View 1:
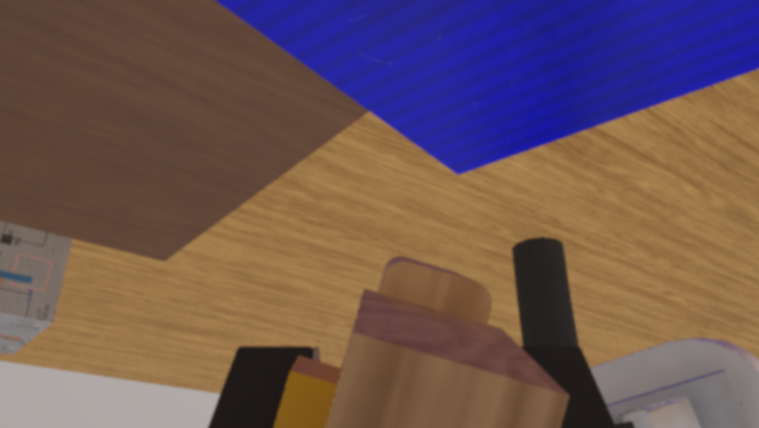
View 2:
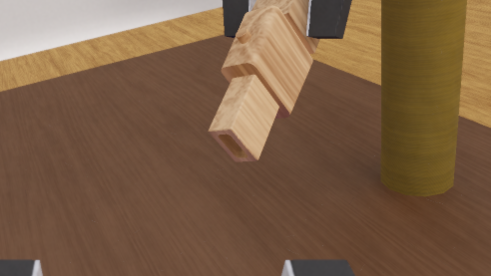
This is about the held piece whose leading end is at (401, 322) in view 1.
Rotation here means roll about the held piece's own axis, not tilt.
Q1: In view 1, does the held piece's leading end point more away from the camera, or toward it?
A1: away

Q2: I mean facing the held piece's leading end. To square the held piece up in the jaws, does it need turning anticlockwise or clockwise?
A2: clockwise
